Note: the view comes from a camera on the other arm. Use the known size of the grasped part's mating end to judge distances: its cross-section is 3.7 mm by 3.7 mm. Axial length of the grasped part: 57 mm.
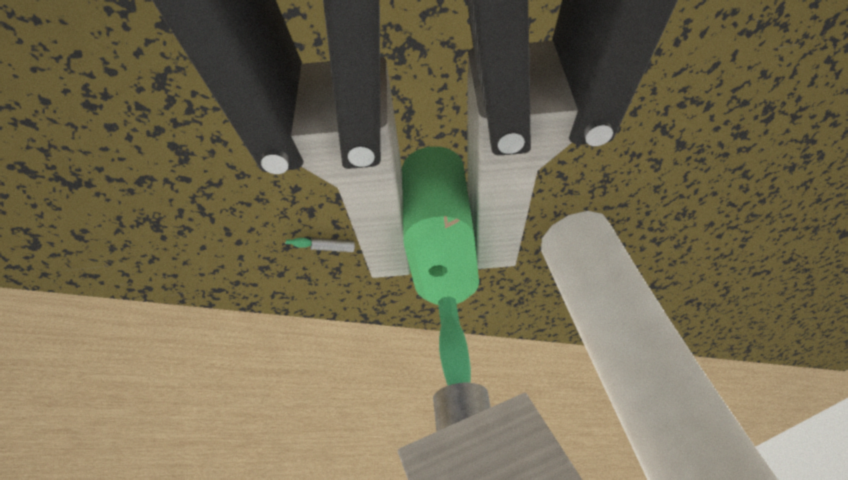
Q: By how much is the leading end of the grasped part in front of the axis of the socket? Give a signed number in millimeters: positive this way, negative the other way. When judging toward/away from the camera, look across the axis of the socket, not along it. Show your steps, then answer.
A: Tip at (447, 301), socket at (438, 271)
Gap along the axis ≈ 8.3 mm
Pushed straight in, it lands at (444, 270)
Its miss has a component of 0.3 px toward the viewer
Scale that way ≈ 2.83 px/mm
Offset = 0.3 / 2.83 = 0.1 mm
So: 0.1

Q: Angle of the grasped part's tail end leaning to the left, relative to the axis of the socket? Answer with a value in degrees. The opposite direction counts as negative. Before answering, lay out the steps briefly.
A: Tip at (447, 301)
20 mm back along its center line: (459, 391)
If it were straight, that would be at (455, 392)
The difference has a component of 4.7 px to the right
At about 5.5 px/mm, that's 4.7 / 5.5 = 0.9 mm
Its tail end leans asin(0.9 / 20) = 3° that way, so its tip points to the left
So: -3

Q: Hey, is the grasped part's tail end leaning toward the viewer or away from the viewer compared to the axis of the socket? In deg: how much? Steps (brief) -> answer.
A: Tip at (447, 301)
20 mm back along its center line: (459, 391)
If it were straight, that would be at (455, 392)
The difference has a component of 0.1 px toward the viewer
At about 2.4 px/mm, that's 0.1 / 2.4 = 0.0 mm
Its tail end leans asin(0.0 / 20) = 0° that way
So: 0°
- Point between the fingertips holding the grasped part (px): (471, 464)
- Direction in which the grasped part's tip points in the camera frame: [-0.09, -0.76, 0.65]
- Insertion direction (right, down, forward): [-0.05, -0.76, 0.64]
